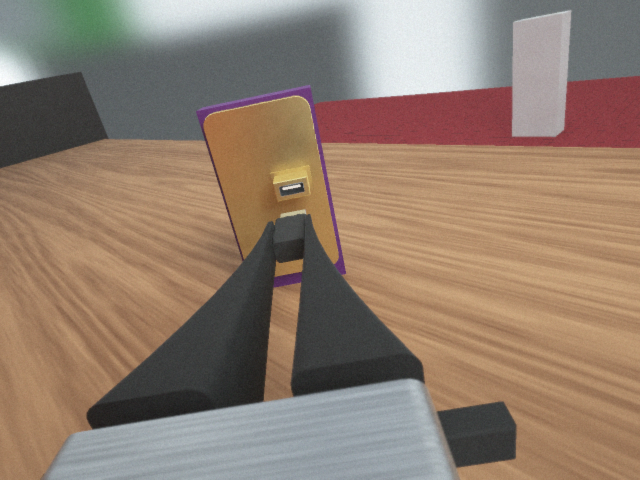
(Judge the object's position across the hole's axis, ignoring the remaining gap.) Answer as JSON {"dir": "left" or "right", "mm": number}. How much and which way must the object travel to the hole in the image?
{"dir": "left", "mm": 1.8}

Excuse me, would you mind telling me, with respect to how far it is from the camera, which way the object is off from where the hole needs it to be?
Too far from the camera

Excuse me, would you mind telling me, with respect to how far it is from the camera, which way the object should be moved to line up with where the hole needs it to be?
Nearer the camera
